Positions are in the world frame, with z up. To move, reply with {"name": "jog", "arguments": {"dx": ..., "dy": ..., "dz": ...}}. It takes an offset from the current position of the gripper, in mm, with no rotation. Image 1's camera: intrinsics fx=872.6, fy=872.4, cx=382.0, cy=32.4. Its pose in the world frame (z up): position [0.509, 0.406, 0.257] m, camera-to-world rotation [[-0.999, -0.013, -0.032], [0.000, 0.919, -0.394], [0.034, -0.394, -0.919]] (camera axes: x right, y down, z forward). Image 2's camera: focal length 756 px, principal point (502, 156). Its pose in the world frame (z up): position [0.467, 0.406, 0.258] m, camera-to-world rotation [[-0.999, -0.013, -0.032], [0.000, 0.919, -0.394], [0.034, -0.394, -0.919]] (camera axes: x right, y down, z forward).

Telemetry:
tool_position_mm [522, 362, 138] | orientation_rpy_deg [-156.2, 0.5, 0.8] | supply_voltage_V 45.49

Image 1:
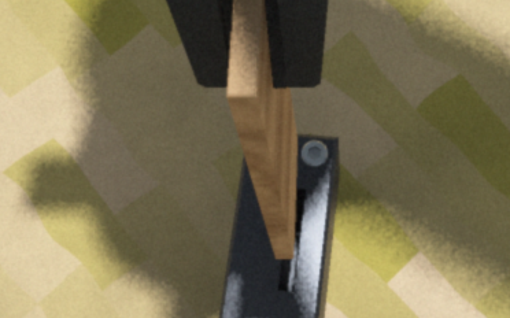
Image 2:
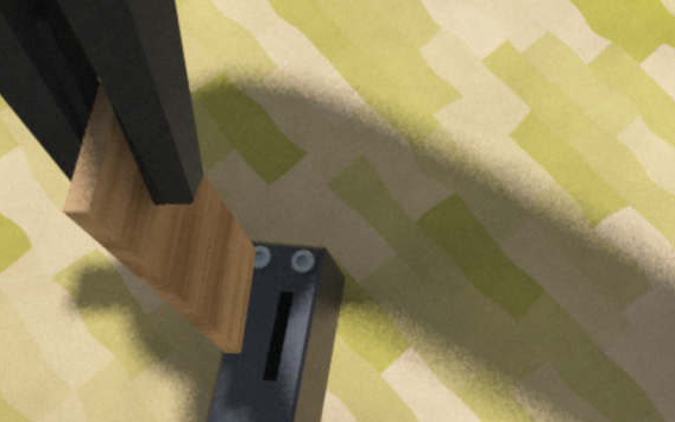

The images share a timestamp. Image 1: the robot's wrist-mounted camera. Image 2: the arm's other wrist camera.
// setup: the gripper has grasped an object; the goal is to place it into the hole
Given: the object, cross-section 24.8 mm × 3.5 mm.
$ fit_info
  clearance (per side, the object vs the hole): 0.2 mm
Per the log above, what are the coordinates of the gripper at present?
[522, 362, 138]
